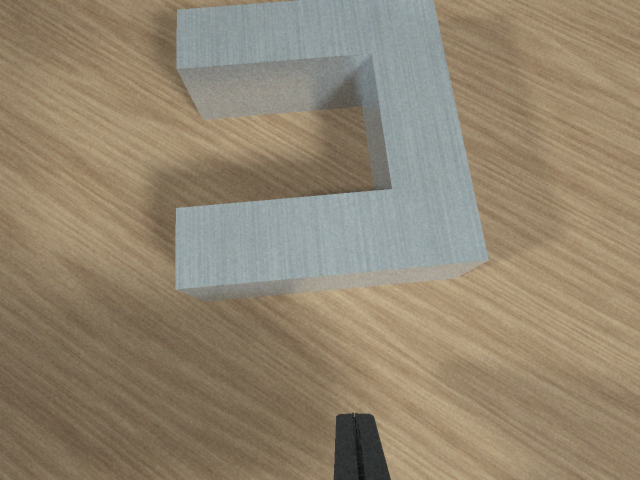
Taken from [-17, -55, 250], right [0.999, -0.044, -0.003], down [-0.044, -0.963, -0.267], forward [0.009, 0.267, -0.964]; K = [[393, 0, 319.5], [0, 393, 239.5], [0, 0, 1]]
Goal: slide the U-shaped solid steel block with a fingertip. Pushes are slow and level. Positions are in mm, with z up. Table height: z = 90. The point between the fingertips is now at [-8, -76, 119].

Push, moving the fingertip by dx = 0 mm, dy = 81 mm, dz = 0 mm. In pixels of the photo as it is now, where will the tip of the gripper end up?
[340, 177]

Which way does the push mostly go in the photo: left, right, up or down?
up

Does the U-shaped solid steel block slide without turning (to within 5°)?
Yes.

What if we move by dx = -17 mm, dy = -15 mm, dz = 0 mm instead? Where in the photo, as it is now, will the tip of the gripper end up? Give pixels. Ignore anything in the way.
[301, 474]

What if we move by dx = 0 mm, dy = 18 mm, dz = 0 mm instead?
[350, 356]

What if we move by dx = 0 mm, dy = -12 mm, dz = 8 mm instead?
[359, 470]

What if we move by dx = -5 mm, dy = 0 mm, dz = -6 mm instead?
[338, 416]
